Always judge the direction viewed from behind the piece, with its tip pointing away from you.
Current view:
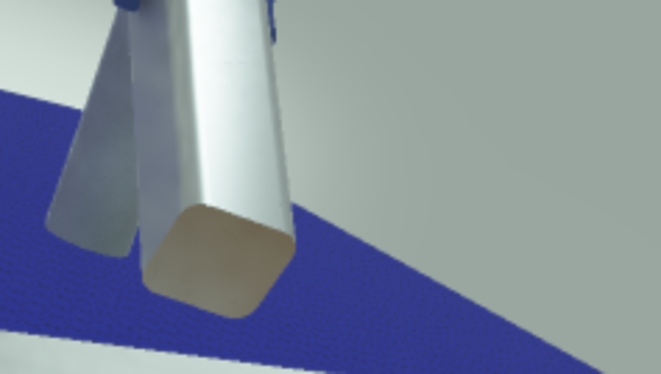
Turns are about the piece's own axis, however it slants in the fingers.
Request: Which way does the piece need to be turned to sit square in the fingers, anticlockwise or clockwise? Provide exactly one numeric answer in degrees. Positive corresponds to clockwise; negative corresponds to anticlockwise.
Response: 8.3
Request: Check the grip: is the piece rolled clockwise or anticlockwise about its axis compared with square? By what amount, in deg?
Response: Anticlockwise, 8.3°
